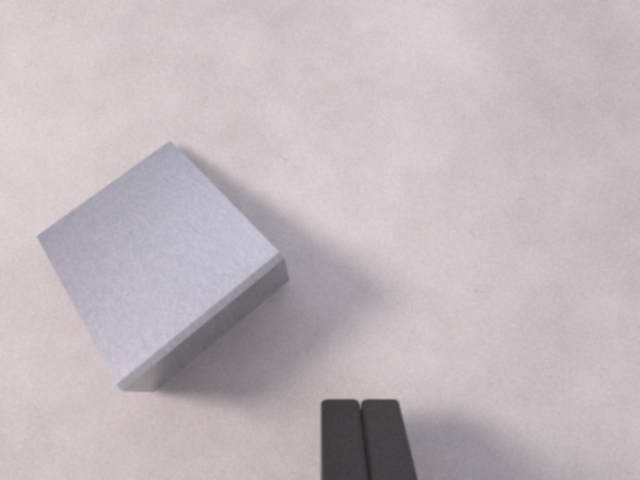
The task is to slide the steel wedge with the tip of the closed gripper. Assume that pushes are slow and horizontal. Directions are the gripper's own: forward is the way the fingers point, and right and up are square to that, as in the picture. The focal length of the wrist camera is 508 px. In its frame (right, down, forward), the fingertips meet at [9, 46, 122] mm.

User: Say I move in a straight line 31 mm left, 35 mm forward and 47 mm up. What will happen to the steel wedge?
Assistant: It slides, and turns counterclockwise by about 45° (seen from above).
